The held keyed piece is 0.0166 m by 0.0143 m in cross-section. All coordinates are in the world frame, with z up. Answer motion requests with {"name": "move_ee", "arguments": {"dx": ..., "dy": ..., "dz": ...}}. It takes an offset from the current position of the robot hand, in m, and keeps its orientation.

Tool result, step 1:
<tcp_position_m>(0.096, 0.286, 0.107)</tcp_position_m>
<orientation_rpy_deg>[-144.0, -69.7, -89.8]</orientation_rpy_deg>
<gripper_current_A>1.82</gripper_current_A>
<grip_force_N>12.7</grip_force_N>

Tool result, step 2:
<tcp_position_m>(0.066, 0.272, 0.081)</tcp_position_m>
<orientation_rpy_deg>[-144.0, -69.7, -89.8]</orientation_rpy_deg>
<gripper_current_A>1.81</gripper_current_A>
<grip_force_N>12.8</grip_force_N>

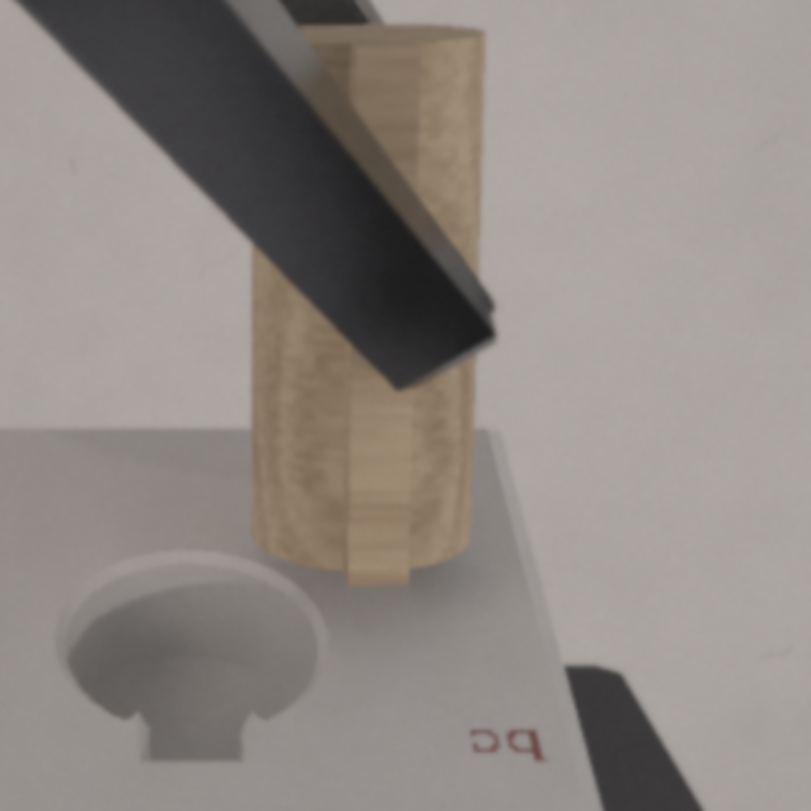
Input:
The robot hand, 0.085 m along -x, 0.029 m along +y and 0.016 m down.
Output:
{"name": "move_ee", "arguments": {"dx": -0.085, "dy": 0.029, "dz": -0.016}}
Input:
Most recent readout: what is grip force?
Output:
12.8 N
